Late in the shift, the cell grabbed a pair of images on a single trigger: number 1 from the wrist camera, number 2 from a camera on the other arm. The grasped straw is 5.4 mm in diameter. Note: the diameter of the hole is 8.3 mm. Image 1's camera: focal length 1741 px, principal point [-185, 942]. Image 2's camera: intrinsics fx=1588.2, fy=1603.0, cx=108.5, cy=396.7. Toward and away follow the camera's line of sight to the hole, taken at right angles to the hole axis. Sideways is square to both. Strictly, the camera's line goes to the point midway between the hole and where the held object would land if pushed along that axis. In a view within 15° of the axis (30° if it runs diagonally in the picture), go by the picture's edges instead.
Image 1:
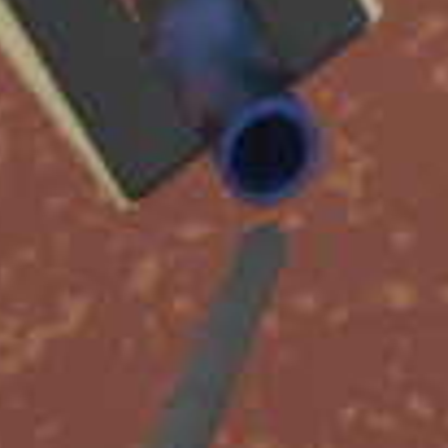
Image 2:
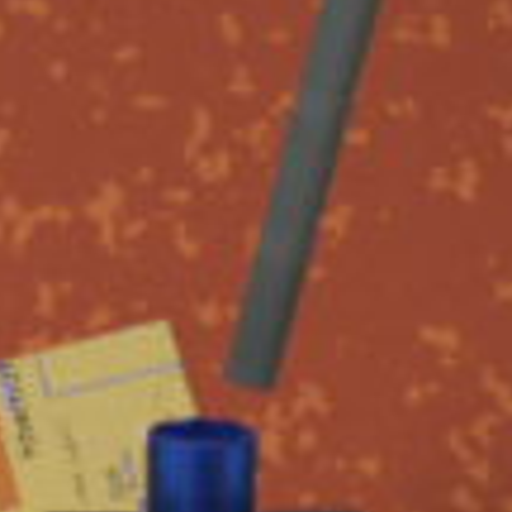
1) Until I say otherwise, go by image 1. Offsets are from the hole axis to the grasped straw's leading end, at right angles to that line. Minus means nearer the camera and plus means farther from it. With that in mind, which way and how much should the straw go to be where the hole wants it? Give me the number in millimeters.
-7.6 mm

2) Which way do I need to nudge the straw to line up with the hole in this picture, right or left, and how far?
Right, 4.6 mm

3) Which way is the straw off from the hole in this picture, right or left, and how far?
Left, 4.6 mm

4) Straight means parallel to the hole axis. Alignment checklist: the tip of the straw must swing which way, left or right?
left

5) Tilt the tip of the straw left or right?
Left

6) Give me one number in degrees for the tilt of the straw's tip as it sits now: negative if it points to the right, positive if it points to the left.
-13°
